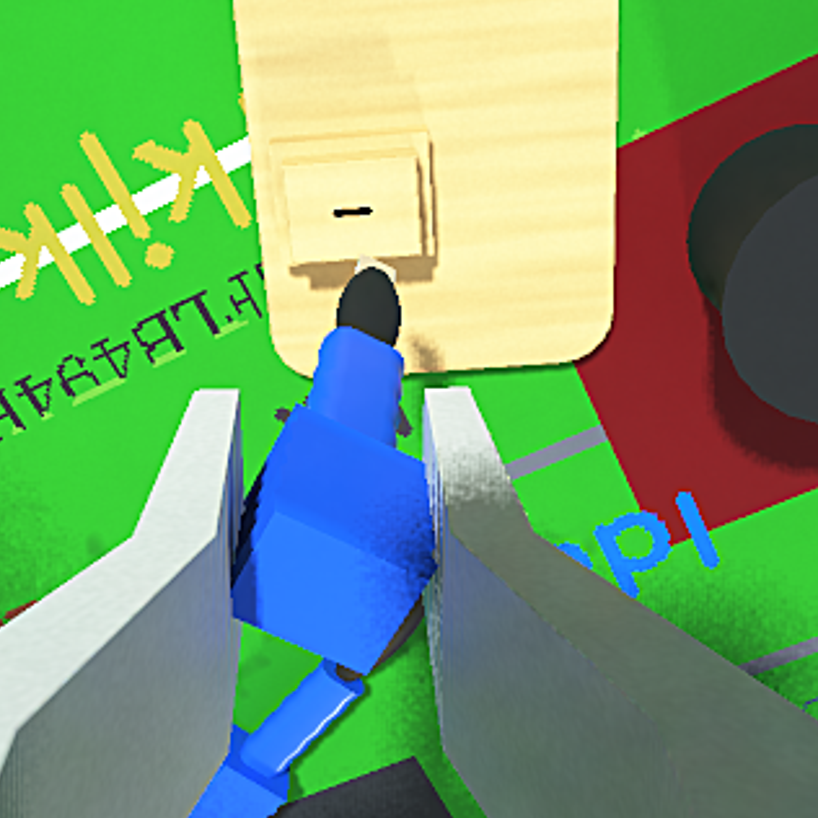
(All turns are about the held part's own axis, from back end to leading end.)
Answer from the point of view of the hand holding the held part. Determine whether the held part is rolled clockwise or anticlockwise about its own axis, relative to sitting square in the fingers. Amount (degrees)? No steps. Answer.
clockwise, 26 degrees
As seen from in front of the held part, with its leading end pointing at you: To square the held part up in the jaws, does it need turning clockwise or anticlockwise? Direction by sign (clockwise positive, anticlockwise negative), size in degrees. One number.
26
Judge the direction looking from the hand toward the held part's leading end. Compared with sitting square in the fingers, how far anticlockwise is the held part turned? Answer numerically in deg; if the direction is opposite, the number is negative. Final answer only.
-26
